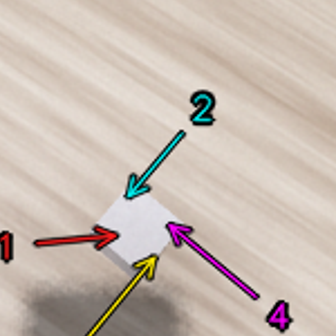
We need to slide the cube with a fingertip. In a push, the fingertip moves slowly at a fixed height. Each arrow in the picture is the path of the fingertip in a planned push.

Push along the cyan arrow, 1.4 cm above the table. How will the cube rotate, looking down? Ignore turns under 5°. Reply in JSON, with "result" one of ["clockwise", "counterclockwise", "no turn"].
{"result": "counterclockwise"}
